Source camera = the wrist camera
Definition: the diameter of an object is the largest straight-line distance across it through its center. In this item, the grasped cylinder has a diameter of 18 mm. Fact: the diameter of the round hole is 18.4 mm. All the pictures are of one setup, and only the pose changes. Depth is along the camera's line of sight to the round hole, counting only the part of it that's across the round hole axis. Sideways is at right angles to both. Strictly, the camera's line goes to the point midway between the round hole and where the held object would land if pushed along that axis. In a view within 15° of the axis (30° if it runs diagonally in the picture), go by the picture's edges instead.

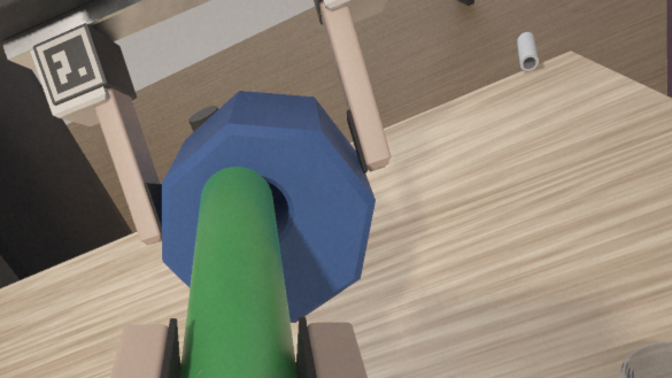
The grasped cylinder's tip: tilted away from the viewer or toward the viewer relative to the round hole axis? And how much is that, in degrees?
toward, 1.7°

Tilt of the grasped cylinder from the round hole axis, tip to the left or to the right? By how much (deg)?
left, 4.6°

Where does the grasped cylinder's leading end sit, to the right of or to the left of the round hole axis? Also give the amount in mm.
left, 5 mm

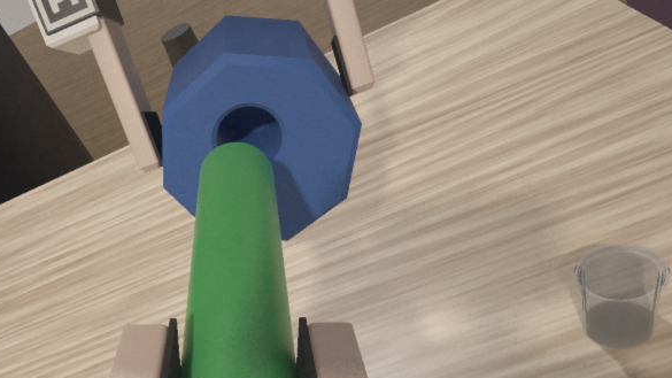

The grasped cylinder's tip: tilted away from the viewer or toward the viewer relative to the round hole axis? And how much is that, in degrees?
0.0°

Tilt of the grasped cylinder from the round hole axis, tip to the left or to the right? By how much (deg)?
0.0°

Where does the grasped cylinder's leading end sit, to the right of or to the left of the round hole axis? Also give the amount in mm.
left, 4 mm

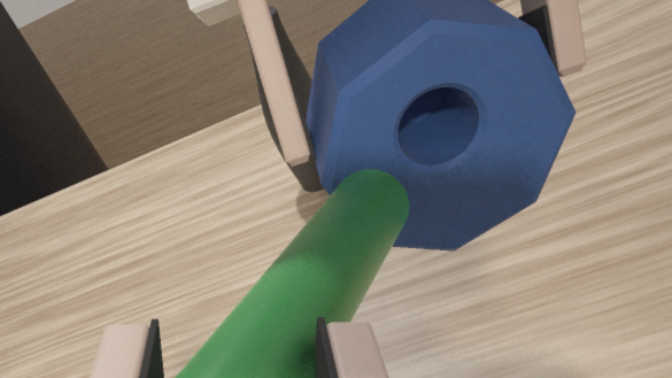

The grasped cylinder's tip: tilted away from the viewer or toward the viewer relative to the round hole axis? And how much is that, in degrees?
away, 17.8°

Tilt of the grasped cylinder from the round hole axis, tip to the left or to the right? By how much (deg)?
right, 19.4°

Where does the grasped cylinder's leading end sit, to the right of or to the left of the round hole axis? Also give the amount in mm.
left, 21 mm

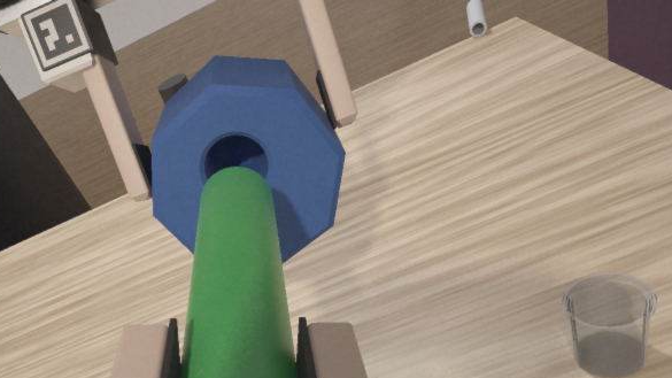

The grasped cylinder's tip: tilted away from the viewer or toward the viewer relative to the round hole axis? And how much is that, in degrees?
0.0°

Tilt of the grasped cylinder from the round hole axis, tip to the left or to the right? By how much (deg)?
0.0°

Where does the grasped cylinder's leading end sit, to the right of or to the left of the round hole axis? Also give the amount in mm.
0 mm

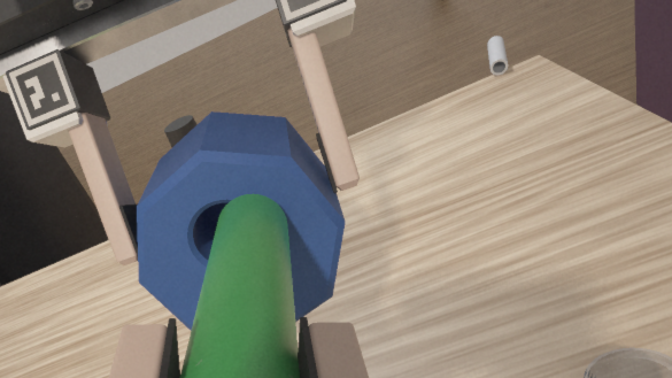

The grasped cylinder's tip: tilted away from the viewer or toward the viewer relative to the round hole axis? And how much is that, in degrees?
away, 4.2°

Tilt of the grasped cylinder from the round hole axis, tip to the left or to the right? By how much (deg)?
right, 1.1°

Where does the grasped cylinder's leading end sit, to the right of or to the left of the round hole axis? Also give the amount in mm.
right, 6 mm

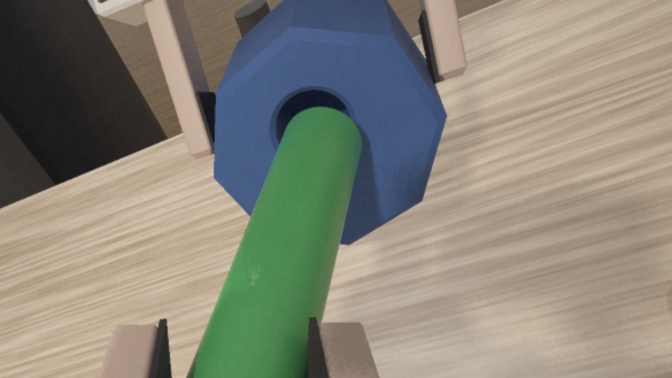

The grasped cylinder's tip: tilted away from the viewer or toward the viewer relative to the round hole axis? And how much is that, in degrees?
toward, 6.9°

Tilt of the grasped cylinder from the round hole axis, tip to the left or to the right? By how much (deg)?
right, 8.0°

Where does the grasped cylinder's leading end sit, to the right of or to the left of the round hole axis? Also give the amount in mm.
right, 2 mm
